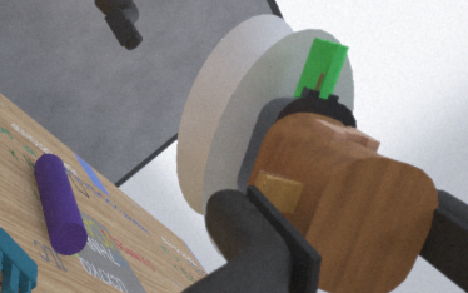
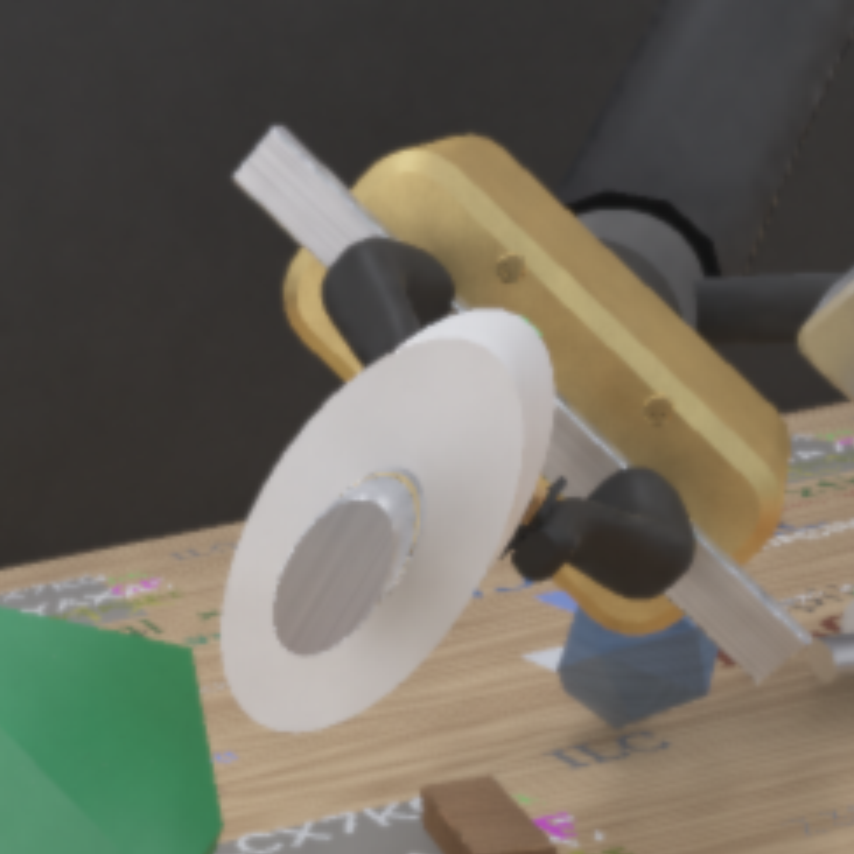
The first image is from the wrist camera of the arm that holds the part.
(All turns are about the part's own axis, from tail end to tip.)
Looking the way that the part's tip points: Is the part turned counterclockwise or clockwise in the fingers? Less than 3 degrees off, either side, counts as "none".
clockwise
